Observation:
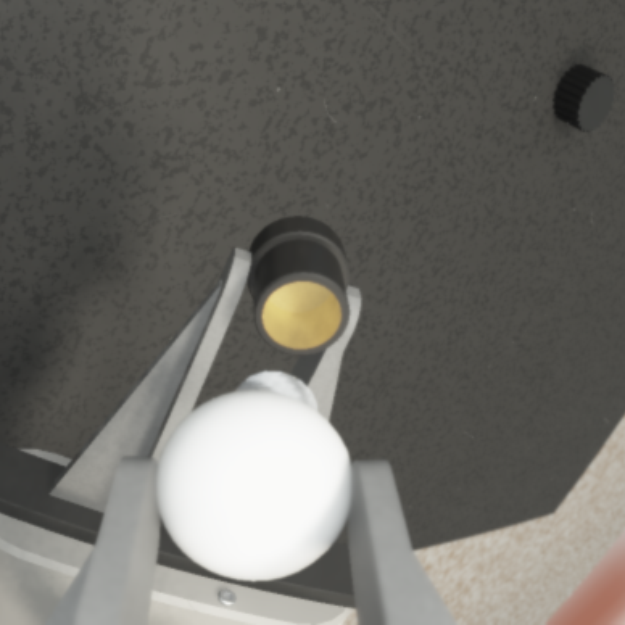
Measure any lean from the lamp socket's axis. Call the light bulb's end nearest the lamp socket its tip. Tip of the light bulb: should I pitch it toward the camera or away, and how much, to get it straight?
Toward, 19.8°

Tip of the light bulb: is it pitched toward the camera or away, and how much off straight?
Away, 19.8°

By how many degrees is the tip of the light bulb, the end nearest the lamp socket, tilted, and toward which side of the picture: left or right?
4.0° to the right

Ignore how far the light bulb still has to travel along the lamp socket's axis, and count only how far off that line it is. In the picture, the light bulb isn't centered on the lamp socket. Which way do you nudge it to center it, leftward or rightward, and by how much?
Rightward, 5.8 mm

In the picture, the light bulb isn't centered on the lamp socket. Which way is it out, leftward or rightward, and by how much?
Leftward, 5.8 mm

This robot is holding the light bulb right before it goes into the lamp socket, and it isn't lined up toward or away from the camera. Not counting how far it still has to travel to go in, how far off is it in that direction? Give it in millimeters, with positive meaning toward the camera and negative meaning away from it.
-1.7 mm

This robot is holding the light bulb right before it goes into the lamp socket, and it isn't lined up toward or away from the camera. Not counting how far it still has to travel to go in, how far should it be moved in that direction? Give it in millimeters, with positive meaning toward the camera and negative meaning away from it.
+1.7 mm
